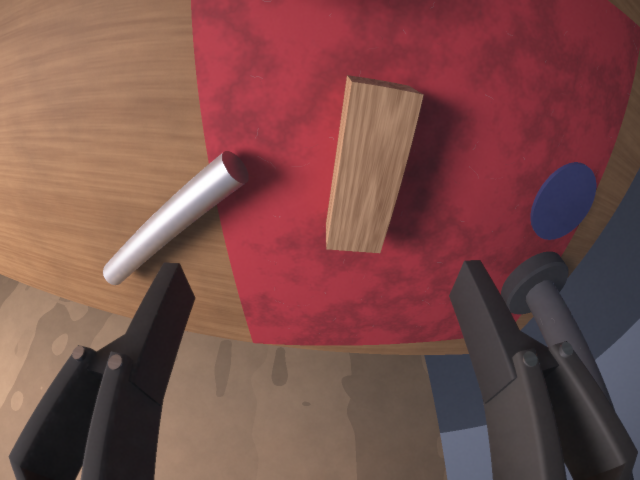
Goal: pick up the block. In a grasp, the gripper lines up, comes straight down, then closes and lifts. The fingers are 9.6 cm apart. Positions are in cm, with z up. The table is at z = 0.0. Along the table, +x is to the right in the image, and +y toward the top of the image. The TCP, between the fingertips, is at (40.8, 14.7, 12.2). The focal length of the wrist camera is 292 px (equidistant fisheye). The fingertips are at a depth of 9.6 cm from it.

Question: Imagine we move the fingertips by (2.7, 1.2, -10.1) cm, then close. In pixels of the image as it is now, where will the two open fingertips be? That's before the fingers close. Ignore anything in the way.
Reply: (285, 141) and (439, 145)

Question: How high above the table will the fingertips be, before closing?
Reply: 2.1 cm

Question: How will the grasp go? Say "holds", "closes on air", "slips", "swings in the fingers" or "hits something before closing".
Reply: holds

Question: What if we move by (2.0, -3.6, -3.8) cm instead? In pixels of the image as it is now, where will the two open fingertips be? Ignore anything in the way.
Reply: (268, 275) and (446, 272)

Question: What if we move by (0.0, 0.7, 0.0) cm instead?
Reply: (182, 268) and (461, 266)

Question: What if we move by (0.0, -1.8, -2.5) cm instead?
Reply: (216, 267) and (426, 265)

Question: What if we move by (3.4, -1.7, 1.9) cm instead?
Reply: (281, 357) and (525, 337)
